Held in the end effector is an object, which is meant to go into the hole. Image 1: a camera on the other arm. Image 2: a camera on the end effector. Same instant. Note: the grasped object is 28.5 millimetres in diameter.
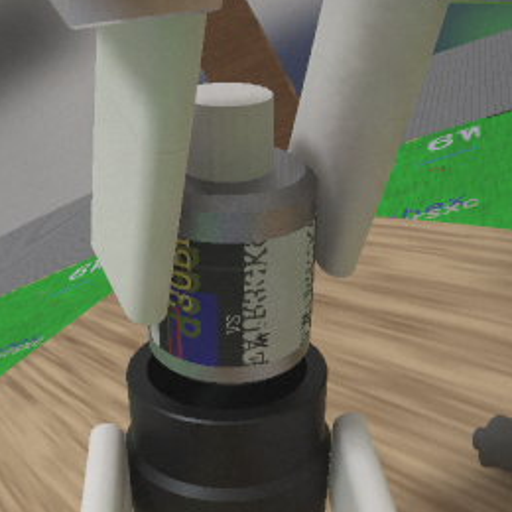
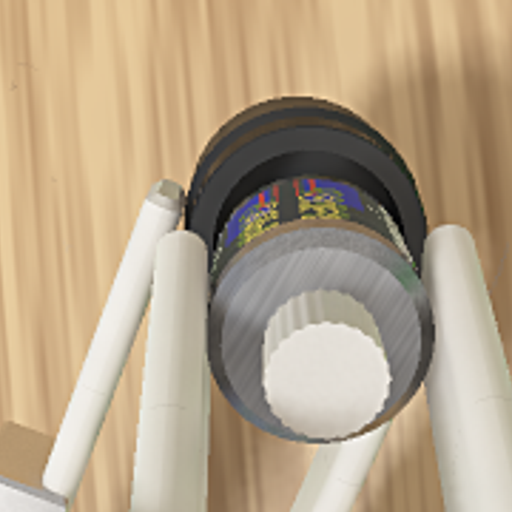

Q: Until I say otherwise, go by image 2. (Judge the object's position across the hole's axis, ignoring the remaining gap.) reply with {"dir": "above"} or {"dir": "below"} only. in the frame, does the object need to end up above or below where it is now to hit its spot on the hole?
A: {"dir": "above"}
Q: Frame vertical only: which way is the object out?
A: Toward the bottom
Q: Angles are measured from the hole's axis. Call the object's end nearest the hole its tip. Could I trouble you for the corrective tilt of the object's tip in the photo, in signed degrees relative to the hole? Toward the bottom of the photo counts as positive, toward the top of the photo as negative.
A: +4°
